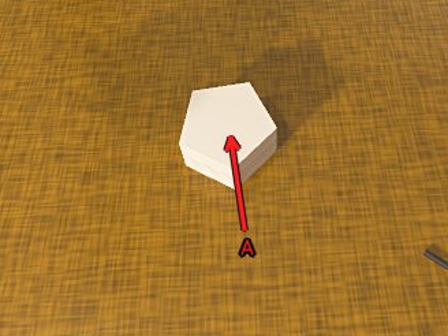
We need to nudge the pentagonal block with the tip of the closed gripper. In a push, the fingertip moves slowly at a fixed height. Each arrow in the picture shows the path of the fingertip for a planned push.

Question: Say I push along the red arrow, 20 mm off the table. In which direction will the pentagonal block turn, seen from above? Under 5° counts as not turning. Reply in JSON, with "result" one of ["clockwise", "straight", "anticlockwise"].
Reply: {"result": "straight"}
